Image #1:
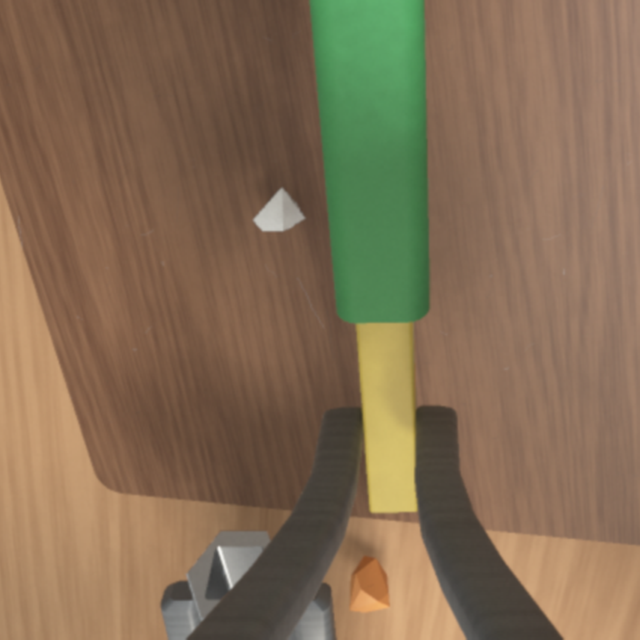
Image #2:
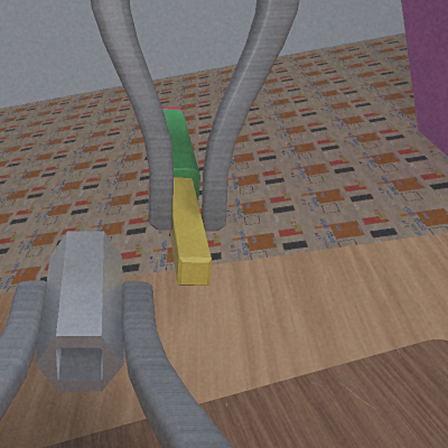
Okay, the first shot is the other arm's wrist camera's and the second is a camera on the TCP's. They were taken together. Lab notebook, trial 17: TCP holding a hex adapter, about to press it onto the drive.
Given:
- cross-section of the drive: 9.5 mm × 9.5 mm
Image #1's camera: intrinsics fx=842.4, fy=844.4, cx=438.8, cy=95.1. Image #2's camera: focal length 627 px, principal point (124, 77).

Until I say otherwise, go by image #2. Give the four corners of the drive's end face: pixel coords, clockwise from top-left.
(181, 261), (209, 262), (207, 285), (180, 285)
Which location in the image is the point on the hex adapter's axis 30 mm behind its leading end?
(80, 345)
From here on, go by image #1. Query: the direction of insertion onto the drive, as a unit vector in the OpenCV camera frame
[-0.01, -0.88, -0.47]
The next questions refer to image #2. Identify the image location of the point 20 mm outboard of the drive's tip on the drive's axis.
(203, 320)
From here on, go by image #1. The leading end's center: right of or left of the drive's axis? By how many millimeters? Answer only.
Left, 32.3 mm
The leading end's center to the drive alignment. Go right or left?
Right
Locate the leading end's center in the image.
(235, 572)
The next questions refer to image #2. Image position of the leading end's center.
(86, 255)
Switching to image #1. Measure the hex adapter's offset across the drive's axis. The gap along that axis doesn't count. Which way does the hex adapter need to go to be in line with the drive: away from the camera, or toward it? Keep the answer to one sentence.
It needs to go away from the camera.
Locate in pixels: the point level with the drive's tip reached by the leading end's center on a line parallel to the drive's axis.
(230, 546)
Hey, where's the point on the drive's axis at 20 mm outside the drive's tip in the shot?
(398, 556)
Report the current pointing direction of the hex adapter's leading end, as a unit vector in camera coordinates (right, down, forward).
[-0.02, -0.82, -0.57]
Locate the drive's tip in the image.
(394, 493)
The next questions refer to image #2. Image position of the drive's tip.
(194, 273)
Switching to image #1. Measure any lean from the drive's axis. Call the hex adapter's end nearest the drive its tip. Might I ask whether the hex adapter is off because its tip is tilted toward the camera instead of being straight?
Yes
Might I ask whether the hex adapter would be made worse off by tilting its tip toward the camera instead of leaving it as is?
Yes
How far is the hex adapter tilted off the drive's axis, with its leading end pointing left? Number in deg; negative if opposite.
2
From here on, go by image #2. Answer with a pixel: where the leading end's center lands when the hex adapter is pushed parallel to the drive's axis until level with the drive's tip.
(87, 239)
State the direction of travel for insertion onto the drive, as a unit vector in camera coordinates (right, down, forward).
[-0.01, -0.30, 0.95]
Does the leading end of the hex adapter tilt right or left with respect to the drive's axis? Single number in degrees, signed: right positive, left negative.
0
